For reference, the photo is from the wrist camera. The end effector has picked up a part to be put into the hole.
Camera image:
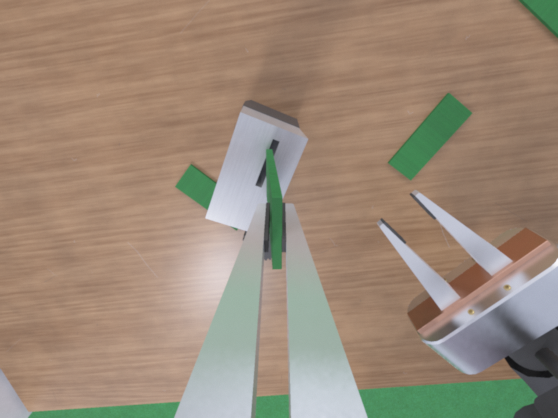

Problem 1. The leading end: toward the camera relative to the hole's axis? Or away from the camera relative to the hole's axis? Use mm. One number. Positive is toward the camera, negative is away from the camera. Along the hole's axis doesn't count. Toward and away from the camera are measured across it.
-7.1
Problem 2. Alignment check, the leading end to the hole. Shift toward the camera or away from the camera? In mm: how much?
7.1 mm toward
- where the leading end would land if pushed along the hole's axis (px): (269, 173)
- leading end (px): (269, 173)
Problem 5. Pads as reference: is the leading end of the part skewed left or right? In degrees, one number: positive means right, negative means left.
-4
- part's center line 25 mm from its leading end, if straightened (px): (270, 185)
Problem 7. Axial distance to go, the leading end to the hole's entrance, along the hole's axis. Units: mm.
Can't tell exactly at this size: probably 0 to 7 mm. A closer look would help.
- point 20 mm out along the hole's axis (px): (268, 172)
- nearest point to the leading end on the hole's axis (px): (267, 164)
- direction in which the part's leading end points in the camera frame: [-0.07, -0.39, 0.92]
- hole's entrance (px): (267, 164)
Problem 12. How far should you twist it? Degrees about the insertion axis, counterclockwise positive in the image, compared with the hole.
-21
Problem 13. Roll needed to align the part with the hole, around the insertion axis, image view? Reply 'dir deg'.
cw 21
